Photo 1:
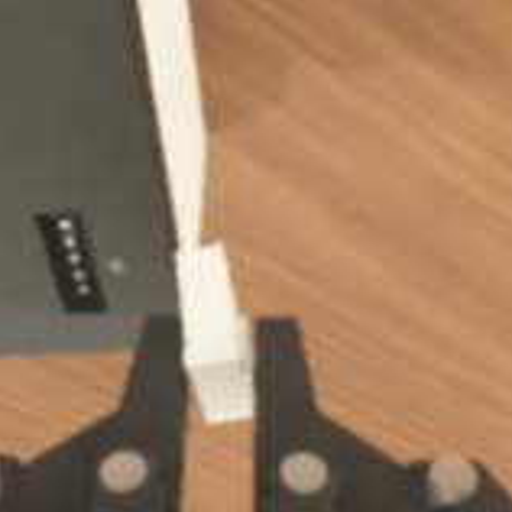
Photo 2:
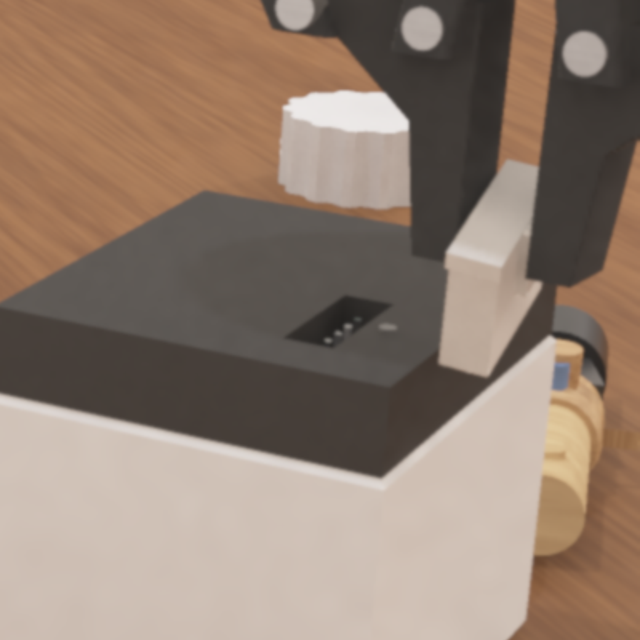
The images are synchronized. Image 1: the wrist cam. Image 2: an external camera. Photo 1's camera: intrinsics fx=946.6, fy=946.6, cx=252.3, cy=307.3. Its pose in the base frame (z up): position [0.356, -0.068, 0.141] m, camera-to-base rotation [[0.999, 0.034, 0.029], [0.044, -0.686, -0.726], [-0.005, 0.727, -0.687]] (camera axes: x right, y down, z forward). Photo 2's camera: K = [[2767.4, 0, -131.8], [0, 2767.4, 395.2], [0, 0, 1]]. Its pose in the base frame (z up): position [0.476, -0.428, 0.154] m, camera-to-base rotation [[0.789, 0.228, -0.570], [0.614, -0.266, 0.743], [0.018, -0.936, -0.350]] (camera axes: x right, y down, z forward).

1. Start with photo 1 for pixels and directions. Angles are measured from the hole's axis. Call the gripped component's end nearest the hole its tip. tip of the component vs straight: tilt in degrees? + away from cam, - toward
-15.5°
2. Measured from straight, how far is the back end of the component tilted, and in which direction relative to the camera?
15.5°, away from the camera
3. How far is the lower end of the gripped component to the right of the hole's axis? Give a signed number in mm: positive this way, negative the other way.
17.7
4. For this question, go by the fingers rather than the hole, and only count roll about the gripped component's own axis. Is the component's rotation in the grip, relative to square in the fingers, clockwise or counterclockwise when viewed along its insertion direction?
Counterclockwise
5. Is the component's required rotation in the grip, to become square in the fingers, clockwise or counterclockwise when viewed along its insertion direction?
Clockwise
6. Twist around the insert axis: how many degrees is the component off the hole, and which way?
2.0°, counterclockwise
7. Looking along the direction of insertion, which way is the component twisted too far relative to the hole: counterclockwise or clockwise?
counterclockwise
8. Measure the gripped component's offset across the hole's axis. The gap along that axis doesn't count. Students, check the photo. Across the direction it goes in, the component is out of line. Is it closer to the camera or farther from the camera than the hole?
Closer
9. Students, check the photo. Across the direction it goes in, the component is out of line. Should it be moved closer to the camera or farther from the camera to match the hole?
Farther
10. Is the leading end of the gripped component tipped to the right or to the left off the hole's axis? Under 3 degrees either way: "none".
Left
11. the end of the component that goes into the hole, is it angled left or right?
left
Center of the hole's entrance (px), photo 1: [72, 266]
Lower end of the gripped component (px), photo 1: [208, 281]
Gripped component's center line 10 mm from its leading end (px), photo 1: [216, 351]
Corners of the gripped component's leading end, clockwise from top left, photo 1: [176, 250], [221, 243], [236, 307], [197, 314]
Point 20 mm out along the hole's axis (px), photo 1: [49, 384]
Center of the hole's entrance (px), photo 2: [339, 320]
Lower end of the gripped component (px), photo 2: [490, 327]
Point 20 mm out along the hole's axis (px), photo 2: [353, 152]
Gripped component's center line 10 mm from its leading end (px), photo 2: [499, 254]
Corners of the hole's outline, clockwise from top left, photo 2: [282, 338], [345, 294], [394, 304], [333, 348]
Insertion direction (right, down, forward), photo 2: [-0.02, 0.94, 0.35]
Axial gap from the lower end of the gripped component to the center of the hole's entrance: 3.0 mm
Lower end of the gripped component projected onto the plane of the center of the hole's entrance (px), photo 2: [487, 352]
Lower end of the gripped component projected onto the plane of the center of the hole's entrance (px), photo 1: [209, 264]
